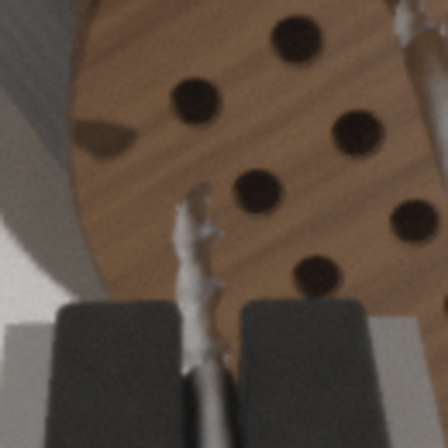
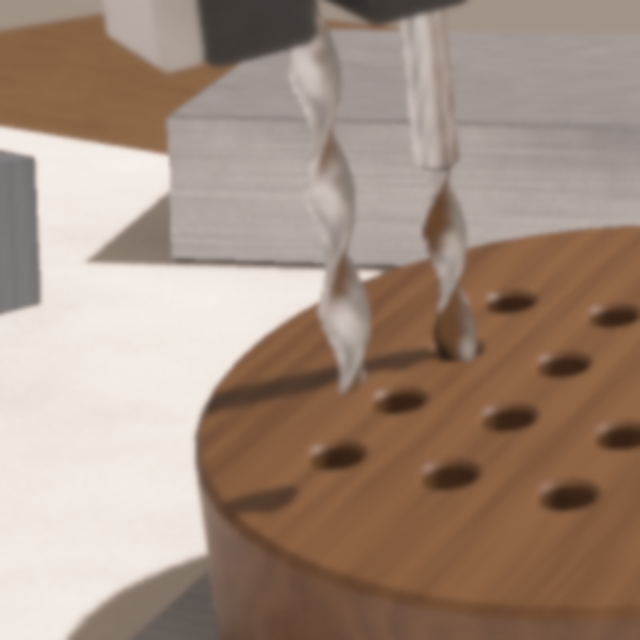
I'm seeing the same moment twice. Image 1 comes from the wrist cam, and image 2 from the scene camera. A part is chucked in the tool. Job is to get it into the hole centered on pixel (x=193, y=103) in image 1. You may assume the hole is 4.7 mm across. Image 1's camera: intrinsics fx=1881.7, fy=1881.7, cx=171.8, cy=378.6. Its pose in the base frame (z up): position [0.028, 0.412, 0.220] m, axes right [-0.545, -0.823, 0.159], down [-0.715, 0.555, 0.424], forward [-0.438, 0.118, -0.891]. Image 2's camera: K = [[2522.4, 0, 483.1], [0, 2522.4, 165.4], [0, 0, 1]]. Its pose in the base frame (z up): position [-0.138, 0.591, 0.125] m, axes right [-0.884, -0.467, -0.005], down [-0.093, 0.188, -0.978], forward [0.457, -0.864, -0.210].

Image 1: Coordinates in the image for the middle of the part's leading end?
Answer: [195, 197]

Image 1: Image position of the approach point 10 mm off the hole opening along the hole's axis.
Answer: [196, 148]

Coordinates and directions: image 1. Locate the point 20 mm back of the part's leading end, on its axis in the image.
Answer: [203, 300]

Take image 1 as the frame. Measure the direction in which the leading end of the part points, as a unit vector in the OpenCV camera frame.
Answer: [-0.02, -0.49, 0.87]

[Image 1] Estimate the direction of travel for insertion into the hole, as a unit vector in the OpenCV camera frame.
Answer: [-0.01, -0.51, 0.86]

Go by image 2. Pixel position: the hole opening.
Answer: [336, 455]

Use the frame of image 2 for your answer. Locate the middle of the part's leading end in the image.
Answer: [352, 382]

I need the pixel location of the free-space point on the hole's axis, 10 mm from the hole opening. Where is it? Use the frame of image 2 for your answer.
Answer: [323, 349]

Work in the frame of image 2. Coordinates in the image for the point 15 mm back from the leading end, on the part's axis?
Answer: [332, 212]

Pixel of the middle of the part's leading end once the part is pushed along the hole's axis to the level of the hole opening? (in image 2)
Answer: [364, 478]

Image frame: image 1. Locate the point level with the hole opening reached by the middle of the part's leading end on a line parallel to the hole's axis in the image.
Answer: [193, 156]

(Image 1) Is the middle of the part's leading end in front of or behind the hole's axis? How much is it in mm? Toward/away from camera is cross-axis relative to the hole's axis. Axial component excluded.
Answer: Behind, 5.3 mm

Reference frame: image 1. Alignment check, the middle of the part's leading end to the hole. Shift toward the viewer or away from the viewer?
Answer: Toward

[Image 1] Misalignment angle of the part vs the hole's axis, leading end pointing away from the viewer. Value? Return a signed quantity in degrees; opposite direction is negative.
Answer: 1

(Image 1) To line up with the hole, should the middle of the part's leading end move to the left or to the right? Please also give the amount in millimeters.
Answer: Right, 0.3 mm

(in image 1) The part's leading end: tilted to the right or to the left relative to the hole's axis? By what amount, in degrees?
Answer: 0 degrees
